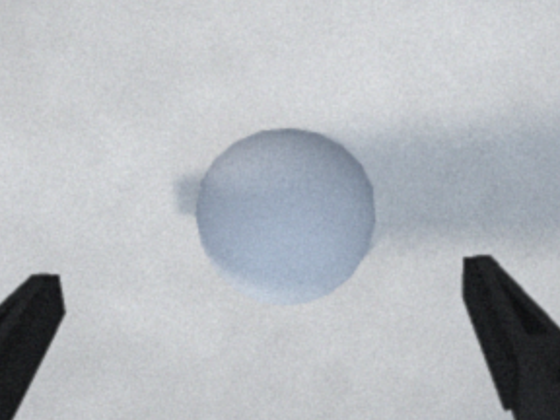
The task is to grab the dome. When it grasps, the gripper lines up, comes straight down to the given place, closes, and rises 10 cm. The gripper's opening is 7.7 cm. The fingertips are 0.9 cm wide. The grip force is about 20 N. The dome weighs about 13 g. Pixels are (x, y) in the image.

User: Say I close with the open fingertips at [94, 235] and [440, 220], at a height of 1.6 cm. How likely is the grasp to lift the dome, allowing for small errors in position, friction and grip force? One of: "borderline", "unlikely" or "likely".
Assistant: unlikely
